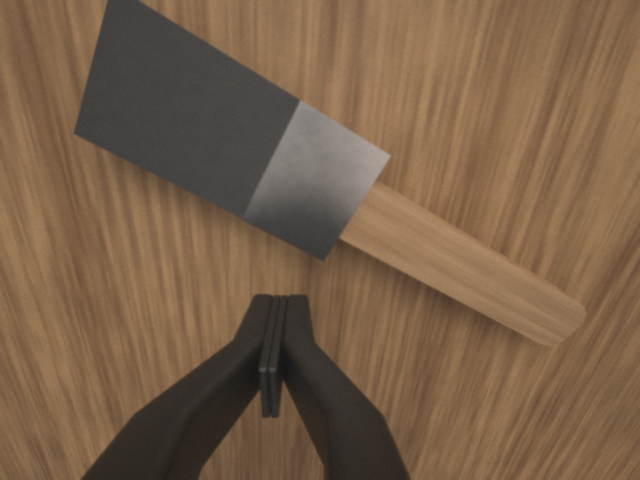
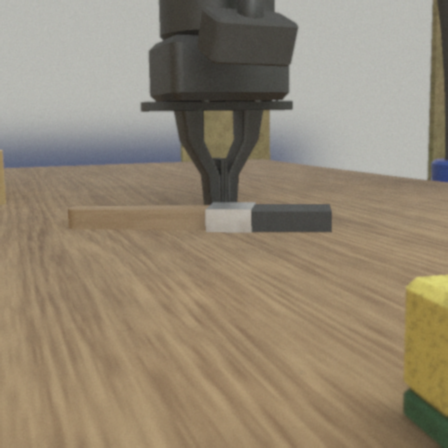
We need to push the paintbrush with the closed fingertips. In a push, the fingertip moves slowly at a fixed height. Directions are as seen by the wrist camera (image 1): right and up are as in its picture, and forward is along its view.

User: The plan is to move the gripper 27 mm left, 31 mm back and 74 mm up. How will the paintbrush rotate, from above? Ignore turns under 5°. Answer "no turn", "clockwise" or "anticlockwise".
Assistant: clockwise

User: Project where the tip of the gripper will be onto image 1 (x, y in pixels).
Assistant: (149, 32)

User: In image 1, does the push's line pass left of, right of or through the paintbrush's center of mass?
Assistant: Left of it
